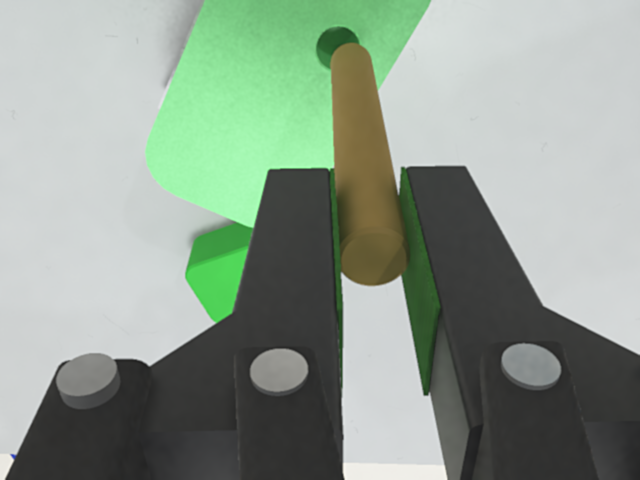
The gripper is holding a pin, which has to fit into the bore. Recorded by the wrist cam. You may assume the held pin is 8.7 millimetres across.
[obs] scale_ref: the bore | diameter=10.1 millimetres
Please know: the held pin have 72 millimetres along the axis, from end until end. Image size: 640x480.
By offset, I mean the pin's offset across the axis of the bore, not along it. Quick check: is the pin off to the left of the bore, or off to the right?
It's off to the right.
